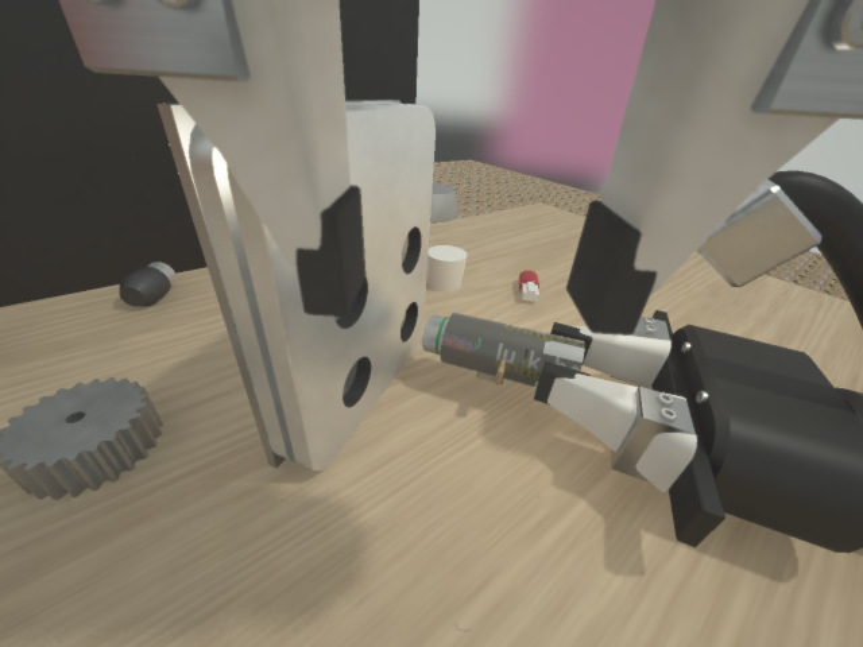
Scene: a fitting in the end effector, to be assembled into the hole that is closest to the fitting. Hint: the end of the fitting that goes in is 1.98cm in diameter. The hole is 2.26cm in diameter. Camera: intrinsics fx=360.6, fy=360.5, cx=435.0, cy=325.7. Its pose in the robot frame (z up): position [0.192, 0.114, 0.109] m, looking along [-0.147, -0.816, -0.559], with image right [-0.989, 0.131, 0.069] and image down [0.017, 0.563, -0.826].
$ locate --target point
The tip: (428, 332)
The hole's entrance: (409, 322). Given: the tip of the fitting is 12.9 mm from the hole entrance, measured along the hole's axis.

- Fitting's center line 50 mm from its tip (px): (525, 356)
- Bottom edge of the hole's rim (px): (403, 342)
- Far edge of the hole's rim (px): (416, 324)
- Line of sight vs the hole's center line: 70 degrees
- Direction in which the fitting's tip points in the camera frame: [-0.94, -0.23, 0.26]
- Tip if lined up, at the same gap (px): (431, 328)
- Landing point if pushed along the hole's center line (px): (406, 325)

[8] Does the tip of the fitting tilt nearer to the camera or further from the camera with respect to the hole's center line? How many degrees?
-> Nearer, 1 degree

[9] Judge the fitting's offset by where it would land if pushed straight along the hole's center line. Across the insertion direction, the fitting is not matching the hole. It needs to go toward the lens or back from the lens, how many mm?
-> Back from the lens, 3.2 mm.

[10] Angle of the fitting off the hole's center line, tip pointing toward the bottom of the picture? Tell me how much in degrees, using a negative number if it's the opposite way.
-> +2

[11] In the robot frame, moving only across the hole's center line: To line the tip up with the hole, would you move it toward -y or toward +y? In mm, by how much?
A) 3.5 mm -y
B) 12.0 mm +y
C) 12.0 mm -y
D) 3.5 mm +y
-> A

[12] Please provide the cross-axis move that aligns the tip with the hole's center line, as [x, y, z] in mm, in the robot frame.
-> [-2.0, -3.5, 0.0]

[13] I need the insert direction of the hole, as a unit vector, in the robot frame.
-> [0.87, -0.49, 0.00]

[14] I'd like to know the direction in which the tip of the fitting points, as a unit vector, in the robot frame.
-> [0.89, -0.46, -0.02]
